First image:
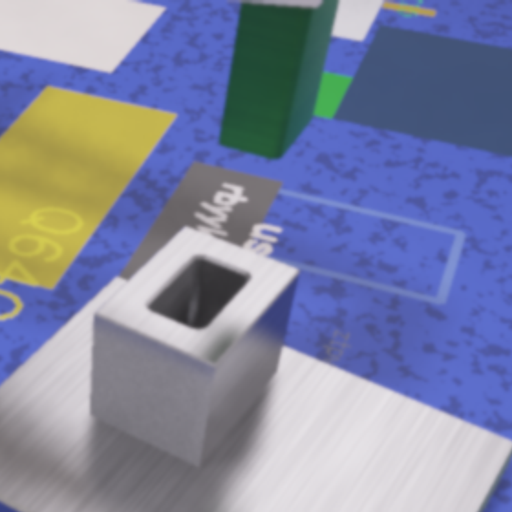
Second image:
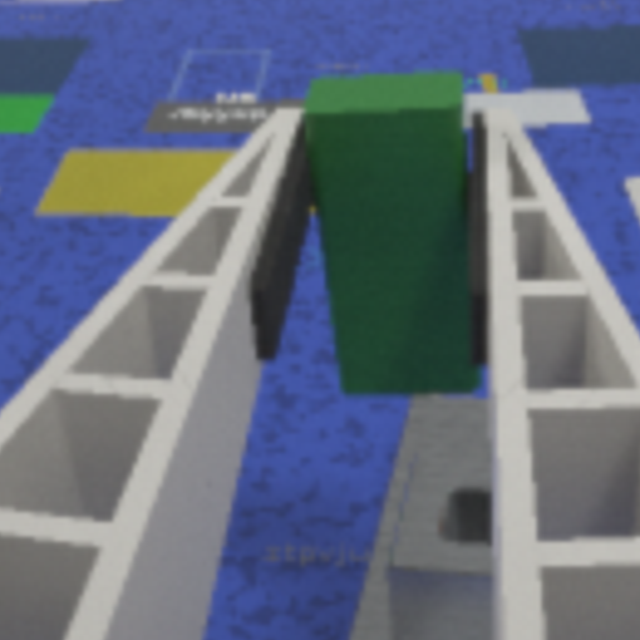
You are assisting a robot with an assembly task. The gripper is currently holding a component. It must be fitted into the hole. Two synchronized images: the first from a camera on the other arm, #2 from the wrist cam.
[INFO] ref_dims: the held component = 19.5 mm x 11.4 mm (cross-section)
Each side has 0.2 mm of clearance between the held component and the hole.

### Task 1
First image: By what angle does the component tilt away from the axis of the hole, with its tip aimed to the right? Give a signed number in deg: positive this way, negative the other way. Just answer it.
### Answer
-1.4

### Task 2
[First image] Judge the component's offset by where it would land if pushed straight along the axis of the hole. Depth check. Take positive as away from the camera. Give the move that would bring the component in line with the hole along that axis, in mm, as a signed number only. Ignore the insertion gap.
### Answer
-13

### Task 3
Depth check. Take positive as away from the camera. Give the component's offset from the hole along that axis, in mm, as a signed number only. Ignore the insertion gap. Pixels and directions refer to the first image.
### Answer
+13

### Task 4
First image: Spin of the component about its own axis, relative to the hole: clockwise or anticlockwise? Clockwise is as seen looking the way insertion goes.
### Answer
anticlockwise

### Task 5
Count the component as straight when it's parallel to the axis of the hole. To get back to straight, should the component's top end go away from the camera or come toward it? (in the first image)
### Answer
Toward

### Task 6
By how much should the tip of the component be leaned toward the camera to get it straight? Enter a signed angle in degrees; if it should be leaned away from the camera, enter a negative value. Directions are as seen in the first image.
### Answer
-3.0°
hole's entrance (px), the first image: (199, 290)
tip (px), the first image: (266, 129)
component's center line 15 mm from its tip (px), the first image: (283, 42)
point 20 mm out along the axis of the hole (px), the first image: (212, 196)
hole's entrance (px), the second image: (510, 516)
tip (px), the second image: (411, 370)
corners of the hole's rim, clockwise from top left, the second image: (450, 485), (578, 493), (575, 547), (439, 538)
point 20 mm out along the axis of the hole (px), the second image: (513, 419)
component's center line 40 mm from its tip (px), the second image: (386, 116)
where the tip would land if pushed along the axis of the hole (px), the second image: (416, 500)
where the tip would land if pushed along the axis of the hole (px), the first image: (244, 255)
